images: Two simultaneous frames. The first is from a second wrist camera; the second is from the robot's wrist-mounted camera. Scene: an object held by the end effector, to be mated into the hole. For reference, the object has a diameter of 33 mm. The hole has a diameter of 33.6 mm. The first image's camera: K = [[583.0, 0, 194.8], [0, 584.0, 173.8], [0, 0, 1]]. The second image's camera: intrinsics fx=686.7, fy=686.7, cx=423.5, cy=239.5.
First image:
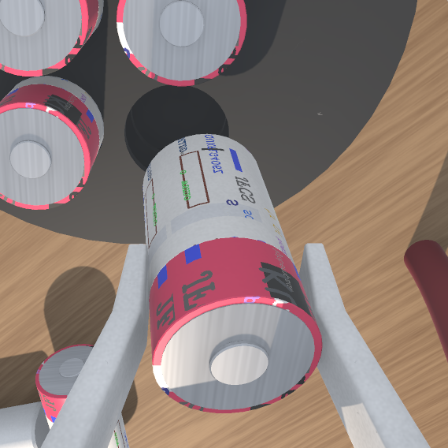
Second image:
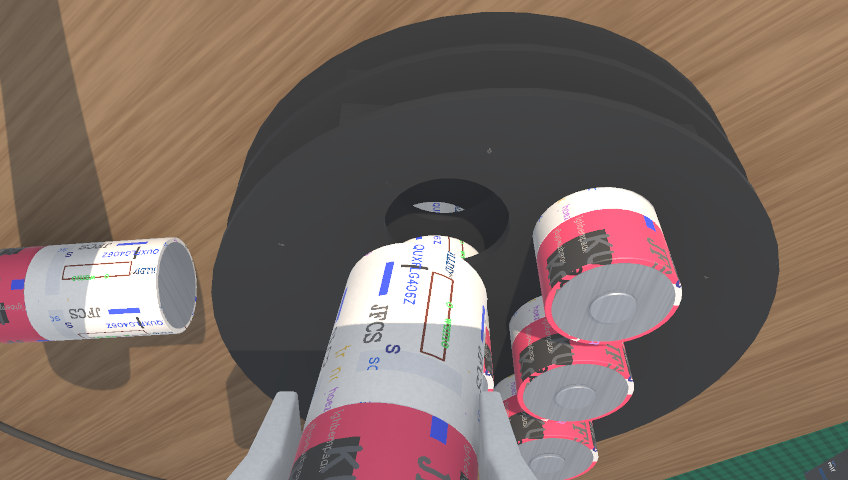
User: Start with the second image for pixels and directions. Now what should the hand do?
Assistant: Tilt the object's tail end 6.1° right and 7.0° away from the camera, pivoting on its leading end. Move the object 7.8 mm right and 4.2 mm away from the camera. Then push it straight in.
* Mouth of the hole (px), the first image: (176,135)
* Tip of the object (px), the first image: (202,185)
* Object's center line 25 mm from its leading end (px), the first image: (213,241)
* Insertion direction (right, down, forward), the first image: [0.01, -0.43, 0.90]
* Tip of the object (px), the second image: (416,297)
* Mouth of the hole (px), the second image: (447,226)
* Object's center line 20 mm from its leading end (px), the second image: (405,361)
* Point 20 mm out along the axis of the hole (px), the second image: (449,283)
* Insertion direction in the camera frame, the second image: [0.00, -0.71, 0.71]
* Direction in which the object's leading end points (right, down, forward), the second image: [0.11, -0.61, 0.78]
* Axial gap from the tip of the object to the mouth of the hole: 27.9 mm
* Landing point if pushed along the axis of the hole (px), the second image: (417,215)
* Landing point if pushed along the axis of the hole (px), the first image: (201,146)
